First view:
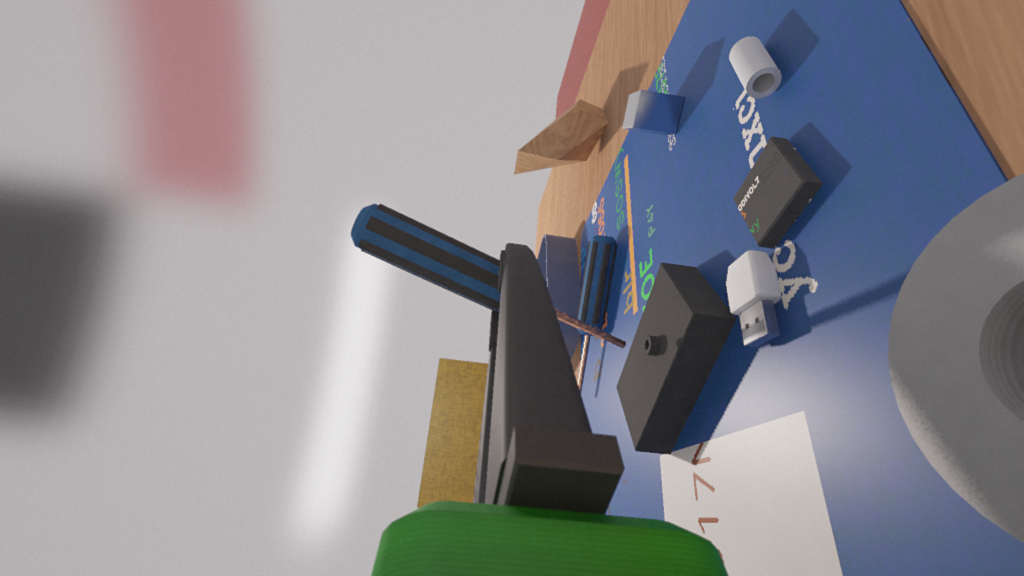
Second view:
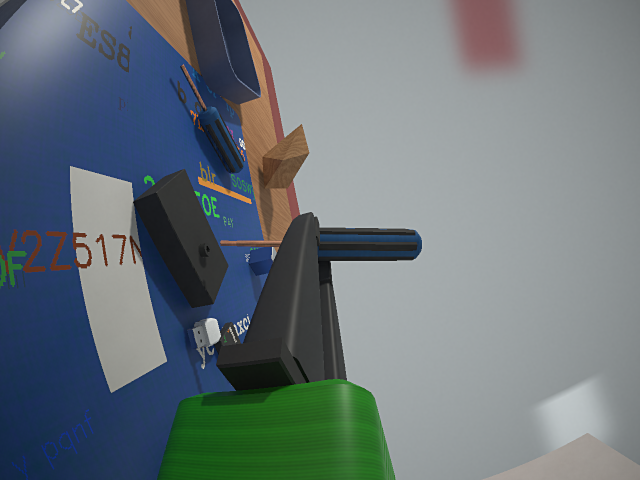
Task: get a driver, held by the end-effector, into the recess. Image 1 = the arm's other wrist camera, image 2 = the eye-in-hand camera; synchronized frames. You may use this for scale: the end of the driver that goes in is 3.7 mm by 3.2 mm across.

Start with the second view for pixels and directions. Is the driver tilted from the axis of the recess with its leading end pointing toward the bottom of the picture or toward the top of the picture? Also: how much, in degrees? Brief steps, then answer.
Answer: Leading end at [220, 243]
50 mm back along its center line: [304, 243]
If it were straight, that would be at [301, 222]
The difference has a component of 22.0 px toward the bottom of the picture
At about 1.75 px/mm, that's 22.0 / 1.75 = 12.6 mm
Its back end leans asin(12.6 / 50) = 15° that way, so its leading end points toward the top of the picture
Answer: 15° up
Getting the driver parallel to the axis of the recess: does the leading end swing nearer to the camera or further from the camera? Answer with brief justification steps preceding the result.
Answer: If it were straight, the driver would be seen about 66° from end-on
It's seen about 77° from end-on
Its back end leans 77 - 66 = 11° further from the camera, so its leading end points nearer to the camera
Answer: further
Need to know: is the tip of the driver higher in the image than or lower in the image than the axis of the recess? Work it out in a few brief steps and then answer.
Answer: Leading end at [220, 243], recess at [208, 249]
Gap along the axis ≈ 9.6 mm
Pushed straight in, it lands at [207, 247]
Its miss has a component of 2.6 px toward the top of the picture
Scale that way ≈ 1.66 px/mm
Offset = 2.6 / 1.66 = 1.6 mm
Answer: higher
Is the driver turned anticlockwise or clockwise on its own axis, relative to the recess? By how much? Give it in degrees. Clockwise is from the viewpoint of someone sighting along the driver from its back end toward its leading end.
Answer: Can't tell exactly from this view: probably between 18° clockwise and 21° anticlockwise. I'd look again from closer, or from another side.
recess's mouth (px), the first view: [646, 344]
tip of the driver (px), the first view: [624, 345]
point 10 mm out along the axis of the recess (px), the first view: [624, 342]
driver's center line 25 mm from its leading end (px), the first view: [573, 321]
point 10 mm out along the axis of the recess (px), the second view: [222, 245]
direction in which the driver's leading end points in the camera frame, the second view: [-1.00, -0.01, -0.08]
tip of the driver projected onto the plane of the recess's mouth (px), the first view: [645, 347]
